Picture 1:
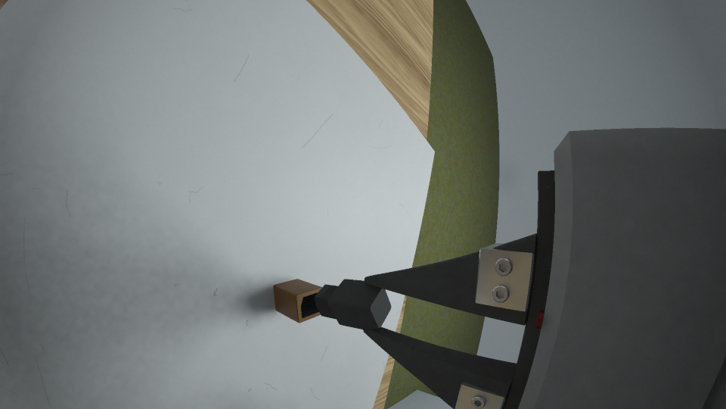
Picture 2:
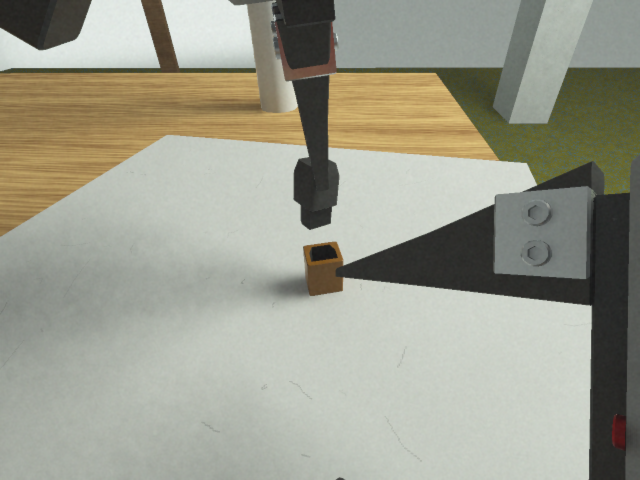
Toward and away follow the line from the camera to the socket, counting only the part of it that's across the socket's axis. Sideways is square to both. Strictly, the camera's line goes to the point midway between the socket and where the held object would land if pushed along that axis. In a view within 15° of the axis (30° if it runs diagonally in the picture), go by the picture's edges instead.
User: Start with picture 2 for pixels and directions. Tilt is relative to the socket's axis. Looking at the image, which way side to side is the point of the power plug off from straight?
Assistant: Left
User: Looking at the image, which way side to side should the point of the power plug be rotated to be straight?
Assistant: Right
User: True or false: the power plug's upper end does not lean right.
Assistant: false
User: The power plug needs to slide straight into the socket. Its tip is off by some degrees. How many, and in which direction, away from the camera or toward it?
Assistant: 6 degrees, toward the camera.
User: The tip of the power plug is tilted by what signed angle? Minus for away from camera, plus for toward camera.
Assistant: +6°
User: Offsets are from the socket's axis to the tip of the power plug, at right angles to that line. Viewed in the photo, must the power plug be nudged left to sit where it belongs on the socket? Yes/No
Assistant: No
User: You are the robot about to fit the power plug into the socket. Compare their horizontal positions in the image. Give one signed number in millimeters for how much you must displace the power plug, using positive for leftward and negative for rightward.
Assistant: -4 mm
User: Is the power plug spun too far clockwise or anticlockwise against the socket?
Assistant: anticlockwise
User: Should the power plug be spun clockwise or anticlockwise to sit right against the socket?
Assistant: clockwise
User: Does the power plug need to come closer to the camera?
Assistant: Yes.
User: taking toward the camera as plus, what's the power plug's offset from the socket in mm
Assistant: -8 mm
